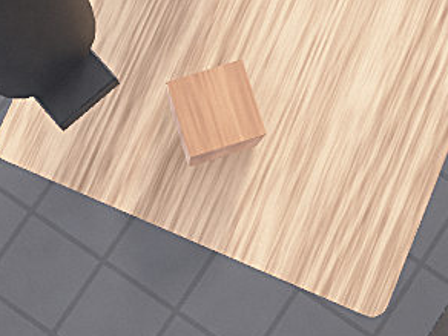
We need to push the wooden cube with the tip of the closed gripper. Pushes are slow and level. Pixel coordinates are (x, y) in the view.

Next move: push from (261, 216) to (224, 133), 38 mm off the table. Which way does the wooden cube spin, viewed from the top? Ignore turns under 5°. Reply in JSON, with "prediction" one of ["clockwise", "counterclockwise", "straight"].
{"prediction": "straight"}

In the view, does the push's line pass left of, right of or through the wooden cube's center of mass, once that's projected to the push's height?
Through it

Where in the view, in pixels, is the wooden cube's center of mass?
(214, 116)

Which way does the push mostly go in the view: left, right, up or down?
up
